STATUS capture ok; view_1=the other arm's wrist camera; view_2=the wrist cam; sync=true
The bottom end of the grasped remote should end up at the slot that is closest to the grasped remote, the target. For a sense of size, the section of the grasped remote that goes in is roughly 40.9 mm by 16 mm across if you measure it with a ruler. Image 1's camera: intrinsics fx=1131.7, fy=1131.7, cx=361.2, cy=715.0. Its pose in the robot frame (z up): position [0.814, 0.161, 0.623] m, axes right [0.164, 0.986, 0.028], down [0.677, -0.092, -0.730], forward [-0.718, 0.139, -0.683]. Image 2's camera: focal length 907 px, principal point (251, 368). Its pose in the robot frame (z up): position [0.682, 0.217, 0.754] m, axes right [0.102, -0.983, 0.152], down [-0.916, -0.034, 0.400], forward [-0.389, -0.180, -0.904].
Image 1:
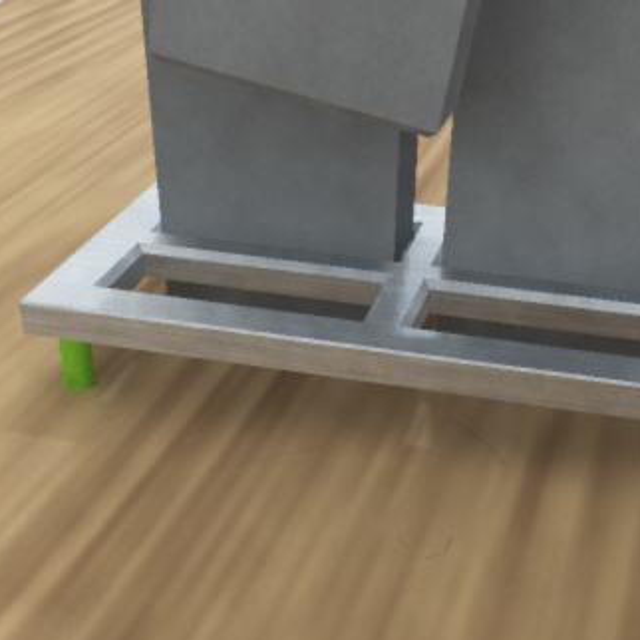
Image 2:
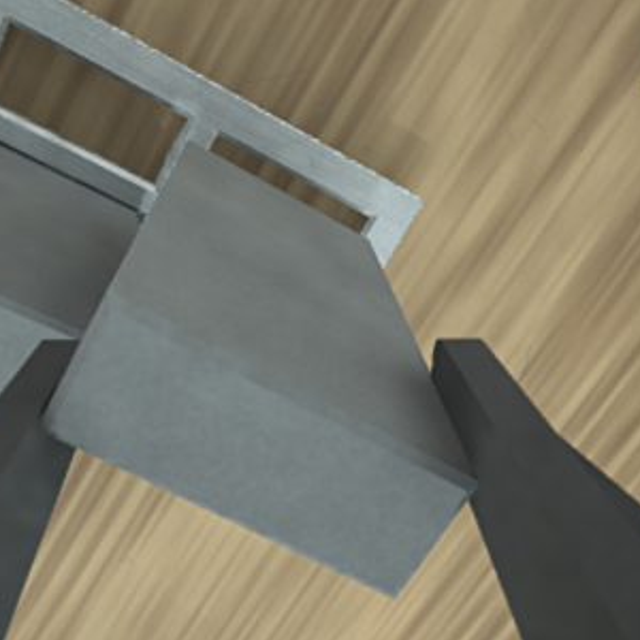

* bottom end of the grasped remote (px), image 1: (306, 88)
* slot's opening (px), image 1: (246, 279)
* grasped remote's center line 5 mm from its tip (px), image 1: (312, 49)
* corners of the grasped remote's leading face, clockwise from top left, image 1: (158, 61), (192, 43), (446, 114), (428, 138)
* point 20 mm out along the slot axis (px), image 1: (240, 144)
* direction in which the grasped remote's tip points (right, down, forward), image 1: [-0.19, 0.72, 0.66]
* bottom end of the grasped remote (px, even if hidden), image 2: (260, 224)
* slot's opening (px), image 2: (279, 210)
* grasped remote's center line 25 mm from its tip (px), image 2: (260, 256)
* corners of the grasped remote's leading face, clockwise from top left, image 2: (191, 146), (361, 240), (326, 297), (159, 208)
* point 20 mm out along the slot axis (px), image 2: (296, 232)
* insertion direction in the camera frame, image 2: [-0.15, -0.40, 0.90]
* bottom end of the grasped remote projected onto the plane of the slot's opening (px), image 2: (241, 192)
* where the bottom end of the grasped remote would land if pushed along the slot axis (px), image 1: (307, 286)
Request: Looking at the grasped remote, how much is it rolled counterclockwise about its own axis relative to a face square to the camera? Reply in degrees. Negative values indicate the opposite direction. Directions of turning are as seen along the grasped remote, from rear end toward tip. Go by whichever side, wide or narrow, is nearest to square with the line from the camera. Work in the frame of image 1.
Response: -13
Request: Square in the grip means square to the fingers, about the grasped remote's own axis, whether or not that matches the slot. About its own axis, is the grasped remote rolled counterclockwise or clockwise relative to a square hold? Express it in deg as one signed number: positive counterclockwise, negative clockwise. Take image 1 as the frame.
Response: -29
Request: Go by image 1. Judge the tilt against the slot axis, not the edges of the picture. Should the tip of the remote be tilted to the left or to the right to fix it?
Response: The tip should be tilted to the right.
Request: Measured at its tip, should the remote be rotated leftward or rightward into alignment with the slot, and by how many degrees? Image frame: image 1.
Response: Rightward, 9°
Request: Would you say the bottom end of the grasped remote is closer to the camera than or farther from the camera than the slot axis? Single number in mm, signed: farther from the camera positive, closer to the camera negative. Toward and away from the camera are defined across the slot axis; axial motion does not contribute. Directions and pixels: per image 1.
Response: -2.4
